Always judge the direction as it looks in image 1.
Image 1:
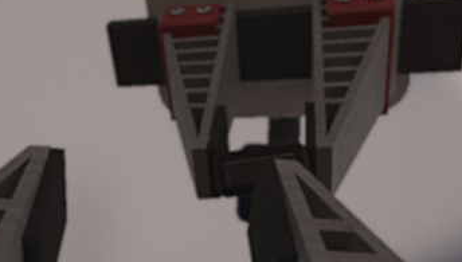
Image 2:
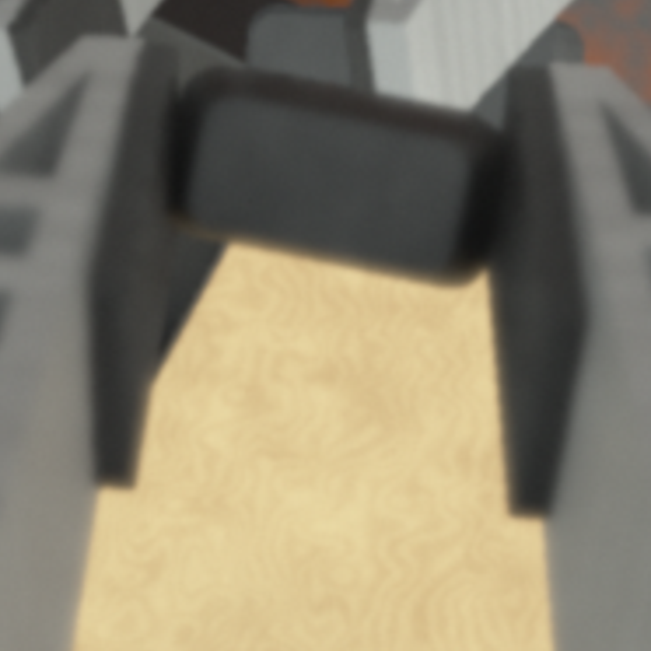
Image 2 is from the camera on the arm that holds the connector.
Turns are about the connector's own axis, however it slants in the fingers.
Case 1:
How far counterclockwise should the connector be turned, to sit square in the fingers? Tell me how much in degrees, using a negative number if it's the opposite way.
-8
